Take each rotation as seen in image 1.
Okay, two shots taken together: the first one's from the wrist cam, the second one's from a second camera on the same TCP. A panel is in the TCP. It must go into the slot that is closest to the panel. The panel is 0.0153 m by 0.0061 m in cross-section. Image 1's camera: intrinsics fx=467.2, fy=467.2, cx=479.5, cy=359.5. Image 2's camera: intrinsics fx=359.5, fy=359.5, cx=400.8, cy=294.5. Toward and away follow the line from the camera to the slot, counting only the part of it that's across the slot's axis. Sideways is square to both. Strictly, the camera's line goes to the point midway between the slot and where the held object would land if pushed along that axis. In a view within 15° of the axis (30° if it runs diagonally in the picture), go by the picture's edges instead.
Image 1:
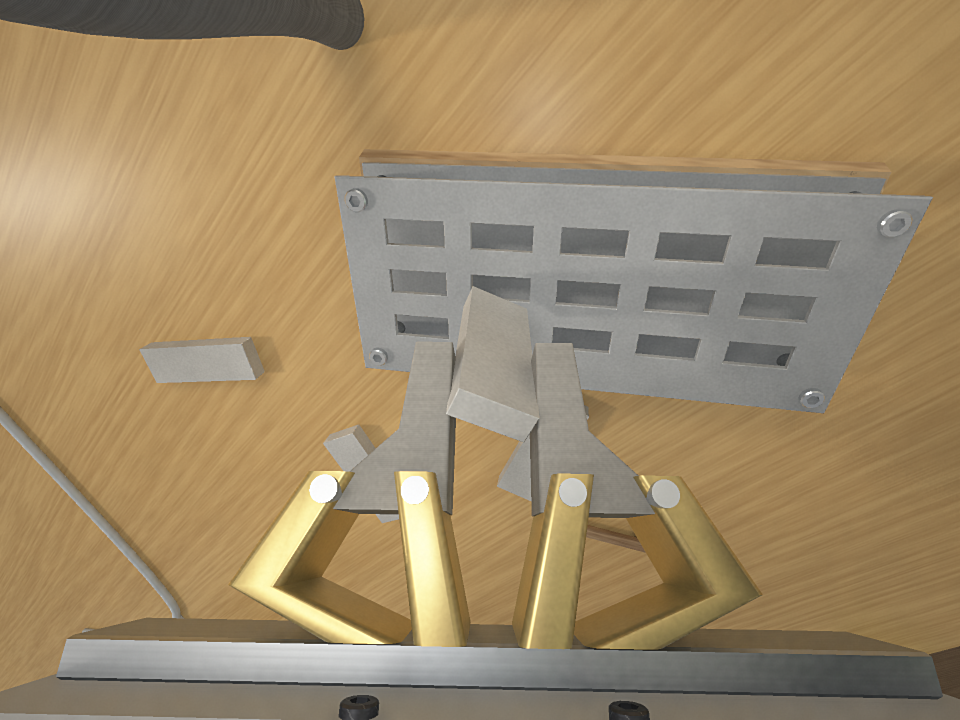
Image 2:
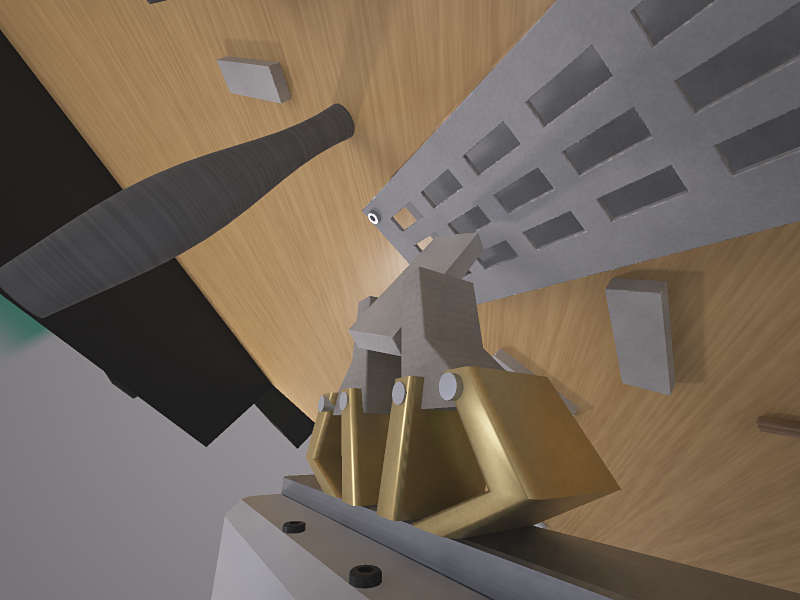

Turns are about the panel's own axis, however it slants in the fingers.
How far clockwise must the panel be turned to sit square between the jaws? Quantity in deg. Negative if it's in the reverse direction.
-23
